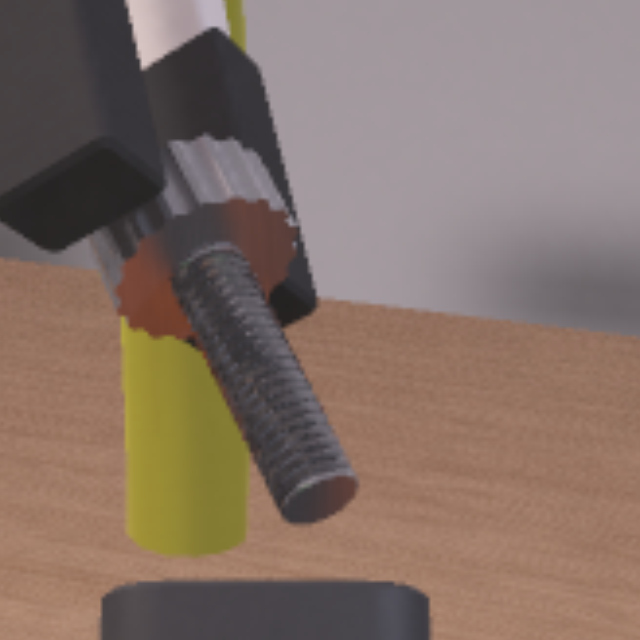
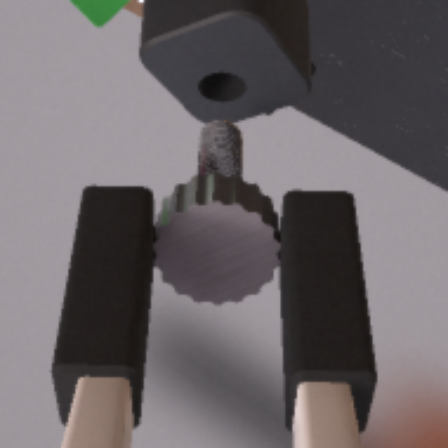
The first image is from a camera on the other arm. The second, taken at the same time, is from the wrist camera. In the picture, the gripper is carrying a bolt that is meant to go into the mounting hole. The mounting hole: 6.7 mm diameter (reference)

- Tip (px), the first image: (321, 501)
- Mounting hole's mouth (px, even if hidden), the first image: (295, 606)
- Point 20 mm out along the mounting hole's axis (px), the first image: (294, 327)
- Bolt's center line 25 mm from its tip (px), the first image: (186, 229)
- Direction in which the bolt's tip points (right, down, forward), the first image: [0.38, 0.85, -0.37]
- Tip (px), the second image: (221, 137)
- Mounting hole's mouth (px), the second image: (222, 87)
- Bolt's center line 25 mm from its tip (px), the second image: (217, 245)
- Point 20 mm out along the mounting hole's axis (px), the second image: (219, 212)
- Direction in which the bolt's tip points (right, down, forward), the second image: [0.03, -0.51, 0.86]
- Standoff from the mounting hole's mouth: 0.71 cm
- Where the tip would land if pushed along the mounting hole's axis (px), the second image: (222, 96)
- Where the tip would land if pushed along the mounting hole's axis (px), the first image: (322, 603)

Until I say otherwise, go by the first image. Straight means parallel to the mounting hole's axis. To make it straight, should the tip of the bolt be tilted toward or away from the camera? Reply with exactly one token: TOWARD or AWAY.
AWAY

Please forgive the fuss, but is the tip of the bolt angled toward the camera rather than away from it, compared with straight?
Yes

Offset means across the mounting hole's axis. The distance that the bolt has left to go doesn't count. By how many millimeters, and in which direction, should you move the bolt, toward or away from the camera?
1.0 mm away from the camera

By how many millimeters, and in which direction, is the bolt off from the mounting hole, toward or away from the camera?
1.0 mm toward the camera

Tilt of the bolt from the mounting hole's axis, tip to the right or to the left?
Right

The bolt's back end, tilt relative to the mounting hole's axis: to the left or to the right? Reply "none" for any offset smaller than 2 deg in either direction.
Left
